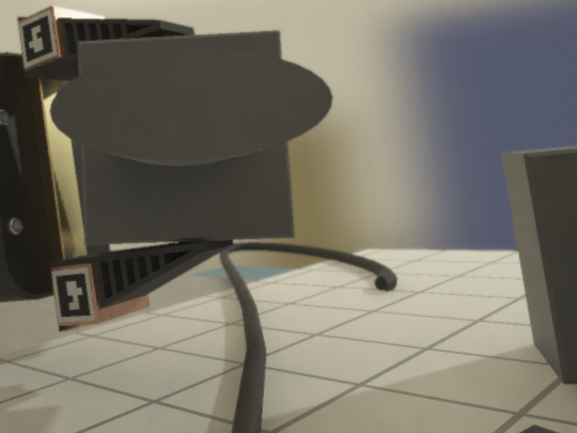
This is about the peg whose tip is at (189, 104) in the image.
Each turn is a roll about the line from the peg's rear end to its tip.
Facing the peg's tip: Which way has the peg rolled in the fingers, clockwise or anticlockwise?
Clockwise

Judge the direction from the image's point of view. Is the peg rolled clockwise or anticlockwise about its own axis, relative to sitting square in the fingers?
Clockwise
